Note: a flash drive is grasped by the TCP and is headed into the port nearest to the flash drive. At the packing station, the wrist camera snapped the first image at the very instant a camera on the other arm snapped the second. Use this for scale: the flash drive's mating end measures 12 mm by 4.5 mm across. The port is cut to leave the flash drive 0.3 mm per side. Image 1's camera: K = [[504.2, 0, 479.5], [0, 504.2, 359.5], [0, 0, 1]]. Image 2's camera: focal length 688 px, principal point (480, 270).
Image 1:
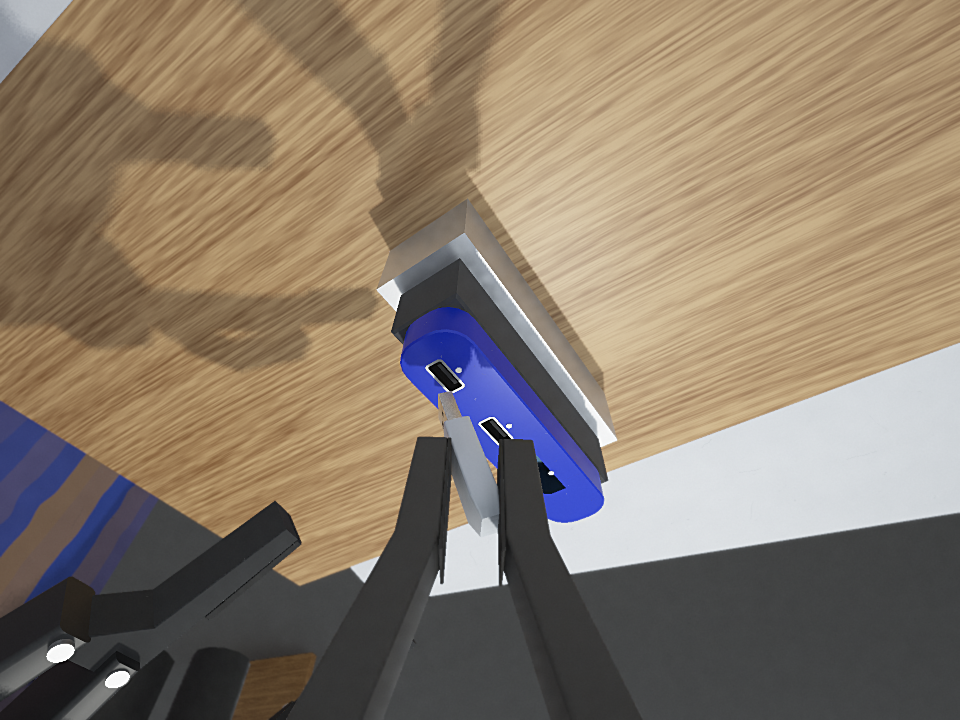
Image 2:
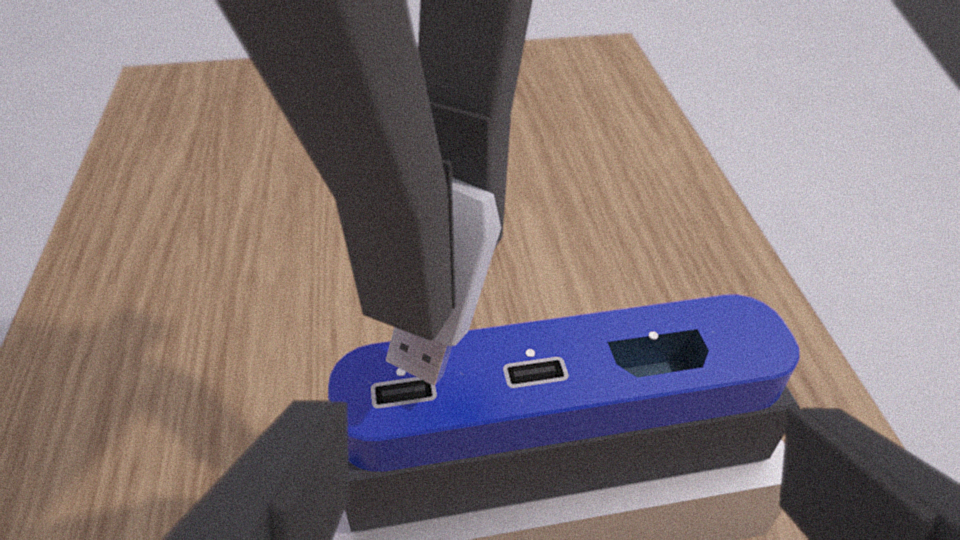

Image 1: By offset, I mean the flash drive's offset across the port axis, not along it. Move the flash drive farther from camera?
No
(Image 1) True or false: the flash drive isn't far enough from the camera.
False
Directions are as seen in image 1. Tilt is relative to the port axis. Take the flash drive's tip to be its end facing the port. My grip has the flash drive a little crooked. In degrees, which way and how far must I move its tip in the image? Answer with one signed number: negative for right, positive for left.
-20°
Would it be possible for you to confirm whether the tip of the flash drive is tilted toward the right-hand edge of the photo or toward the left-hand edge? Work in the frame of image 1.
It is tilted toward the left-hand edge.
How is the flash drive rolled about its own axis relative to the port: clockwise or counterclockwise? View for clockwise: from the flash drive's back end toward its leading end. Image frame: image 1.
Clockwise
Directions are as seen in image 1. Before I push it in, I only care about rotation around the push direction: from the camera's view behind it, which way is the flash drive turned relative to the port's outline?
Clockwise
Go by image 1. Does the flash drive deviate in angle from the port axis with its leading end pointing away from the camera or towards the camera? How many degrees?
Towards, 6 deg
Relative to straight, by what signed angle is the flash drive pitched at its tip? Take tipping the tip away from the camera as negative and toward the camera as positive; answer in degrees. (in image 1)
+6°
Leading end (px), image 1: (444, 404)
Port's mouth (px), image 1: (445, 376)
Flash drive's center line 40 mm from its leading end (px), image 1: (486, 516)
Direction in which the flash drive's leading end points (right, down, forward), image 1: [-0.32, -0.68, 0.66]
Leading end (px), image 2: (414, 368)
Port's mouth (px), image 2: (403, 391)
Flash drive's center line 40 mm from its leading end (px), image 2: (460, 202)
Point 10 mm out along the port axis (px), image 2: (400, 364)
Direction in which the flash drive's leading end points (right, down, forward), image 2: [-0.26, 0.84, 0.48]
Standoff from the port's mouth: 10 mm
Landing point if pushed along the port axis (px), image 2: (417, 395)
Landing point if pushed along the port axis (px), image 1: (446, 384)
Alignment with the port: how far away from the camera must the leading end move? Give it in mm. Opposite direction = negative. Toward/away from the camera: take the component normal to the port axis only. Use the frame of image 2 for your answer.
+1
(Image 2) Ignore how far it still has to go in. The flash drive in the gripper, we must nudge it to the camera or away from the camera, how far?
Away from the camera, 1 mm.
